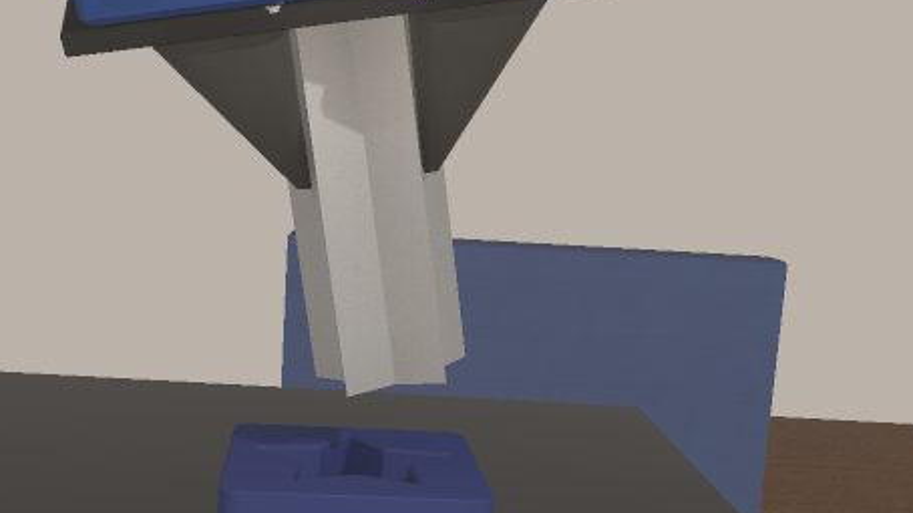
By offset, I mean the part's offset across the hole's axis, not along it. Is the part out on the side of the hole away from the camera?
Yes

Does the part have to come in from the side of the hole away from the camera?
Yes

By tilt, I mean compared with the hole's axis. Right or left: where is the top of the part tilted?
left

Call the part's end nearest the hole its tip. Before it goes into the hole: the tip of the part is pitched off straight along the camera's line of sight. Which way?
Away from the lens

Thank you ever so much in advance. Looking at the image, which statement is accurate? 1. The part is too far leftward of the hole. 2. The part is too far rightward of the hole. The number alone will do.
2
